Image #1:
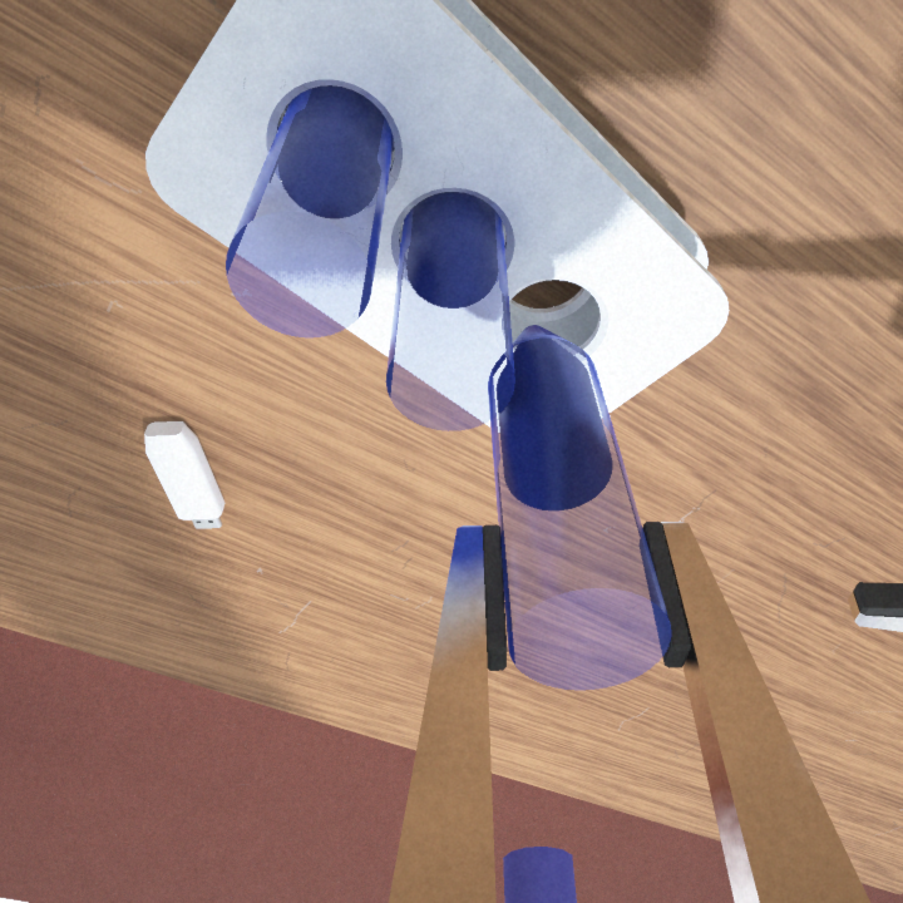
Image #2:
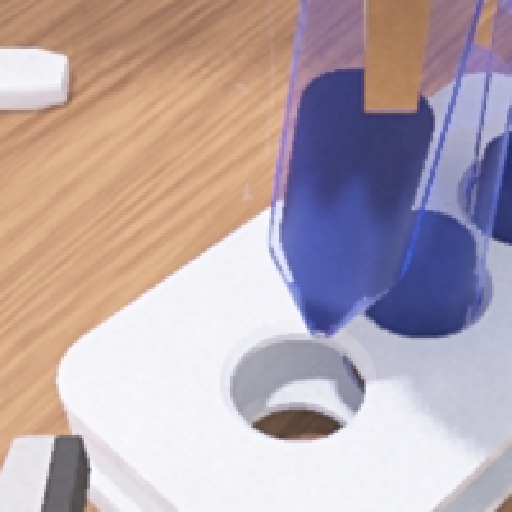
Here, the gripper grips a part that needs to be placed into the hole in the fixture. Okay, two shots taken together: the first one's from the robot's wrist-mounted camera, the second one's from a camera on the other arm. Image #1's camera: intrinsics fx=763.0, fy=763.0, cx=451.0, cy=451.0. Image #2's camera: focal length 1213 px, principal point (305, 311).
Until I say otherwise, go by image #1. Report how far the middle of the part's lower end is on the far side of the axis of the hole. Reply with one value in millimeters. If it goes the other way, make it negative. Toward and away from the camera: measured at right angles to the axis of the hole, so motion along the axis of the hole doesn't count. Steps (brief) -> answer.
Image #1: tip at (533, 335), hole at (551, 326)
Image #2: tip at (321, 325), hole at (298, 379)
Let g be the gap along the axis, d the offset away from image #1's camera, and s the offset to the right in image #1
s ≈ -3.4 mm
In image #1 it looks 1.1 mm out along the axis: 0.59 g + 0.81 d + 0.02 s = 1.1
In image #2 it looks 3.1 mm across the axis (right is positive): -0.99 d + 0.14 s = 3.1
Solving: g = 6.9 mm, d = -3.6 mm
Answer: -3.6
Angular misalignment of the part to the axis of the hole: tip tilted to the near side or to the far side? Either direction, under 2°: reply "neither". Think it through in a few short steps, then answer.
Tip at (533, 335)
50 mm back along its center line: (569, 534)
If it were straight, that would be at (559, 563)
The difference has a component of 25.5 px to the near side
At about 4.75 px/mm, that's 25.5 / 4.75 = 5.4 mm
Its back end leans asin(5.4 / 50) = 6° that way, so its tip points to the far side
Answer: Far side
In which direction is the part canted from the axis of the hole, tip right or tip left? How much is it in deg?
Left, 2°
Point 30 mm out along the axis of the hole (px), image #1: (567, 437)
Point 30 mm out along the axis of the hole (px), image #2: (299, 223)
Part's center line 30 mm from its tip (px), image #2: (356, 162)
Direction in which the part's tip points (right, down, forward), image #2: [-0.12, 0.63, 0.77]
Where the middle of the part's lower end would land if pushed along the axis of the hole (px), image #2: (320, 357)
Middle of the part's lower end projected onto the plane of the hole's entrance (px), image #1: (531, 313)
